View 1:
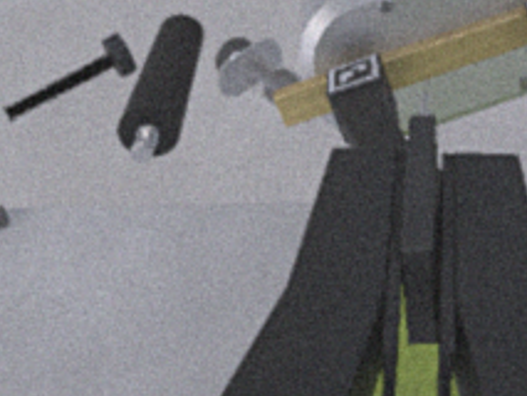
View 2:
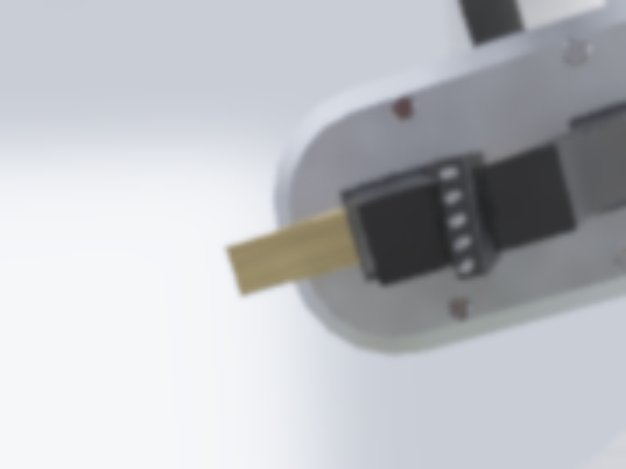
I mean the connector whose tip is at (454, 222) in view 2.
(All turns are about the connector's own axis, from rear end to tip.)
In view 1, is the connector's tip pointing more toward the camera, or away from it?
Away
